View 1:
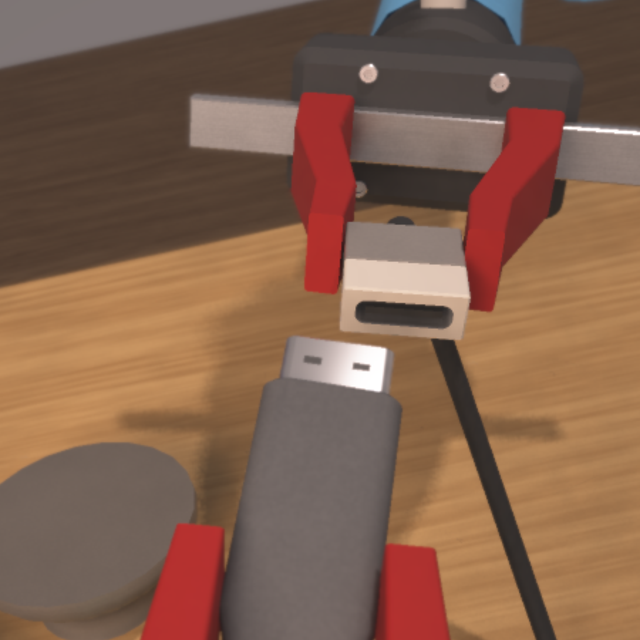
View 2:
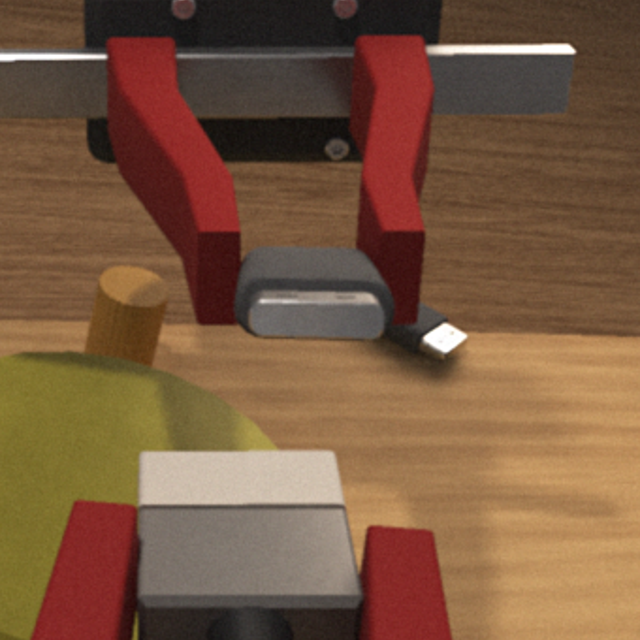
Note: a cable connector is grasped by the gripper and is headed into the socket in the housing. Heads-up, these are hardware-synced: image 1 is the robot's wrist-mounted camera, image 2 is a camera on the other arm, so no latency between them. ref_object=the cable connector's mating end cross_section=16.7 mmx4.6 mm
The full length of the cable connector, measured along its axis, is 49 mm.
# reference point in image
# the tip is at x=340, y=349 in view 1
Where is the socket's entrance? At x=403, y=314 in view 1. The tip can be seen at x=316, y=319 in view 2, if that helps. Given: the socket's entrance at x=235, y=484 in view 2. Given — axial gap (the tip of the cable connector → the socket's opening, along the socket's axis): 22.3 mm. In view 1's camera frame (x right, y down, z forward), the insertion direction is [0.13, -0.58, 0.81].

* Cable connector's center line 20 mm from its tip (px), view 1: x=321, y=465
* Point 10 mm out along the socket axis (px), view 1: x=405, y=348
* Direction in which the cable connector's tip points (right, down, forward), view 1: [0.20, -0.83, 0.52]
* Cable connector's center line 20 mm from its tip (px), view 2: x=311, y=295
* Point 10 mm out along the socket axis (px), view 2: x=231, y=431
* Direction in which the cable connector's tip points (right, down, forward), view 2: [-0.10, 0.13, -0.99]
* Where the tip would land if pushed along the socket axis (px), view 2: x=338, y=425
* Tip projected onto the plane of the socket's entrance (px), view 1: x=343, y=271
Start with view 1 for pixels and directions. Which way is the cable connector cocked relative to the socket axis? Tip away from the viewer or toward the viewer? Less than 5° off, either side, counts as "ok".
Toward
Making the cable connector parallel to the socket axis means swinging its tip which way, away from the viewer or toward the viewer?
Away
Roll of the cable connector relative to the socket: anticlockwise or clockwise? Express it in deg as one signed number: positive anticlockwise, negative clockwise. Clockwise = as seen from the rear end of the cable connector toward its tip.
0
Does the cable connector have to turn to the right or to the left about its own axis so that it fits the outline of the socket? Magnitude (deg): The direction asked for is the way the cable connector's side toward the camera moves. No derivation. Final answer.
0°
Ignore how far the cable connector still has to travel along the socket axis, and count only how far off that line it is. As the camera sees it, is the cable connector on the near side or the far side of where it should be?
the near side
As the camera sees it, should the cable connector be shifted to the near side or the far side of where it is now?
the far side
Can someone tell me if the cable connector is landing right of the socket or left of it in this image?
It's landing left of it.
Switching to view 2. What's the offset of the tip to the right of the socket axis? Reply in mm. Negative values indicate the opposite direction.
+12.2
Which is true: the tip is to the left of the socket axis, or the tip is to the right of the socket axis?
Right
